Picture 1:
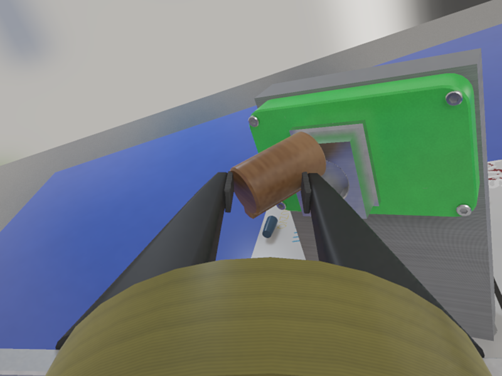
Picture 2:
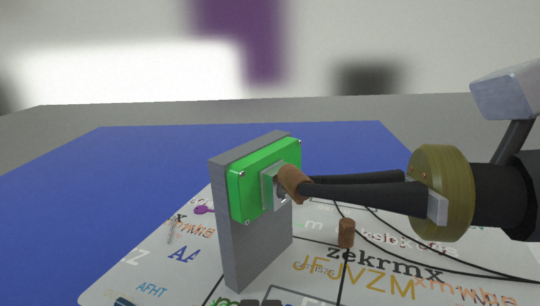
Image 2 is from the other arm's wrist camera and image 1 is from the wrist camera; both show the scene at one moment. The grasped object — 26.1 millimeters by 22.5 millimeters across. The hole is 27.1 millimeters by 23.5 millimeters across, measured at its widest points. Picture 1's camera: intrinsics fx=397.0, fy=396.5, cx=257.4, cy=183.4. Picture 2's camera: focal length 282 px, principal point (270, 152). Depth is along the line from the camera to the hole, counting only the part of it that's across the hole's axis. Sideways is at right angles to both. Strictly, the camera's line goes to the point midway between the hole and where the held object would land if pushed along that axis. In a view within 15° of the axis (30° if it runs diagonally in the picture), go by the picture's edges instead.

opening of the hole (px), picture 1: (324, 182)
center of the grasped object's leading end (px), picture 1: (310, 153)
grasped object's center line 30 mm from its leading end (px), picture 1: (256, 184)
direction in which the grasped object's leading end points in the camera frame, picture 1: [0.81, -0.46, 0.35]
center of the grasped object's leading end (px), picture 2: (286, 173)
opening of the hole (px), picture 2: (283, 187)
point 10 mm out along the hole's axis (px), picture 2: (291, 190)
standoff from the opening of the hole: 5 mm
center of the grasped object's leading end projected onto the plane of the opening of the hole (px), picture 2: (282, 172)
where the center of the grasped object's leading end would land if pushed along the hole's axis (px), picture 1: (315, 148)
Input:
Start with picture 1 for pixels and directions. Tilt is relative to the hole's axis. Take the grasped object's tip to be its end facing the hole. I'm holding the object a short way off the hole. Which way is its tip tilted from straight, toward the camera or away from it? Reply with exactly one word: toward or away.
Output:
toward
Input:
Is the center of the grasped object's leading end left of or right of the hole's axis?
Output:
left
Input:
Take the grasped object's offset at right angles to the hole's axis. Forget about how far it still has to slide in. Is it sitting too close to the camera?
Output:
Yes
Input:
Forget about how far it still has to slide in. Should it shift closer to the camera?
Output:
No
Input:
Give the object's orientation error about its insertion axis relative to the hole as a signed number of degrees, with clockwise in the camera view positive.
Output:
17°
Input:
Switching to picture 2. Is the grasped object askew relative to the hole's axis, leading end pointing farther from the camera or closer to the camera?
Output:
farther
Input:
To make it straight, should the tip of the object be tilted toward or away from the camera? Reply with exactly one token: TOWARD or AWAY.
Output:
TOWARD
